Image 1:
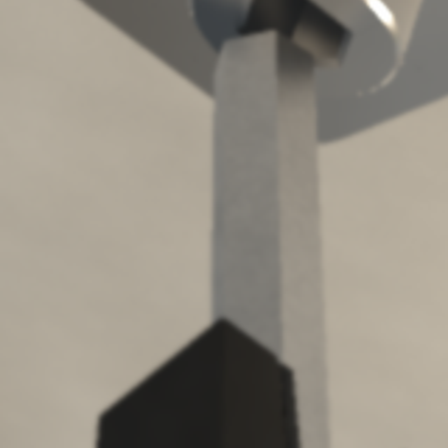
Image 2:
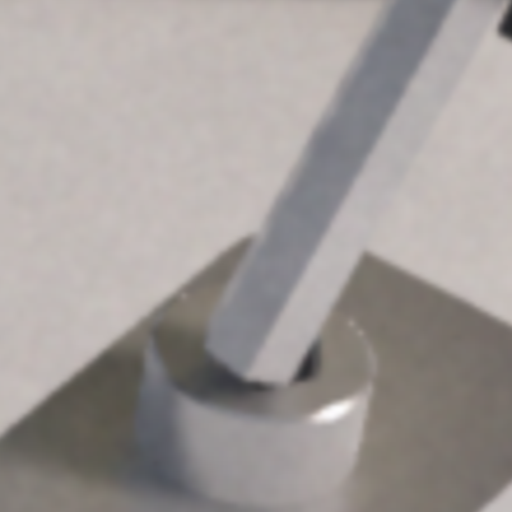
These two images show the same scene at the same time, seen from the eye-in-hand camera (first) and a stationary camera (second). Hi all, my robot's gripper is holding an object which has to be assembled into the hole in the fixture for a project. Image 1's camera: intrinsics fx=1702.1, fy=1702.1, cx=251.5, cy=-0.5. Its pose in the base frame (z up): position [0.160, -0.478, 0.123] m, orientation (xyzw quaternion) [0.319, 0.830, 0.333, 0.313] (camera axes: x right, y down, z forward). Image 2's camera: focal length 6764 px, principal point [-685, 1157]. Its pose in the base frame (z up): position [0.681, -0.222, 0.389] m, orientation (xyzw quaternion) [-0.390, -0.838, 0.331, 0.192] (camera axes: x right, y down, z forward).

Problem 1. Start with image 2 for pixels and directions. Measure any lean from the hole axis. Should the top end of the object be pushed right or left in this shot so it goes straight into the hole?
Left.
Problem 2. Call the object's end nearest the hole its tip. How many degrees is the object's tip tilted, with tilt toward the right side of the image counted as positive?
-16°
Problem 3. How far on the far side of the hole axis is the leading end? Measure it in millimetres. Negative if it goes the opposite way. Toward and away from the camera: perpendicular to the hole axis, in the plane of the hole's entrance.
-4
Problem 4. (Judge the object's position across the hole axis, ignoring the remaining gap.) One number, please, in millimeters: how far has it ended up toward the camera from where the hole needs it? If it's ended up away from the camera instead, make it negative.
+4 mm
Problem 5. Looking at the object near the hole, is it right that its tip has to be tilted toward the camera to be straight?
No
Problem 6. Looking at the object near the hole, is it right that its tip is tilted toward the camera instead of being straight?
Yes
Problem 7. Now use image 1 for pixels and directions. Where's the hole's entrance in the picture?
[292, 31]
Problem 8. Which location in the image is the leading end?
[263, 60]
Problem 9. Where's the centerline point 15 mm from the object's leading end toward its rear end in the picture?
[265, 198]
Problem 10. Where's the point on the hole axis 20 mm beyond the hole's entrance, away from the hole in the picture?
[218, 226]
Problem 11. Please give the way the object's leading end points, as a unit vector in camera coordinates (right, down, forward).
[-0.01, -0.71, 0.70]
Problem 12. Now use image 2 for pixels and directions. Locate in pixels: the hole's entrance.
[263, 349]
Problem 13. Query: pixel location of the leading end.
[244, 358]
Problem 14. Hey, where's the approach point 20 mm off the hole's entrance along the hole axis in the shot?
[303, 157]
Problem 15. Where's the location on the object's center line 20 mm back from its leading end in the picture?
[353, 163]
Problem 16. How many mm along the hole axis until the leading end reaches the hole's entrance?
1 mm
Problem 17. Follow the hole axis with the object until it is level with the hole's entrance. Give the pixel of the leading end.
[241, 372]
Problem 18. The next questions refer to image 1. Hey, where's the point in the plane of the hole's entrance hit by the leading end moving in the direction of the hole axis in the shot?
[268, 47]
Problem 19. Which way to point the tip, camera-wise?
Toward the camera.
